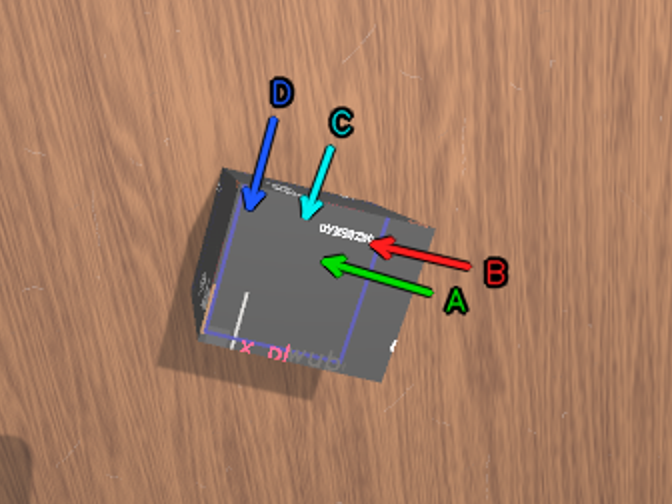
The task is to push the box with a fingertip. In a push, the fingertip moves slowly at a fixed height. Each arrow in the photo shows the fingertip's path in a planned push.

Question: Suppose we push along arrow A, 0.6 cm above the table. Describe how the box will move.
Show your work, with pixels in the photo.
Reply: The push goes from [429, 292] to [325, 261].
In the photo, it goes mostly left.
The center of mass is at [294, 264]. Projected to the push's height, it's at [281, 249].
The push's line passes through the center of mass.
Pushing left, through the center of mass, slides it with almost no turn.
Answer: It slides along with almost no turn.
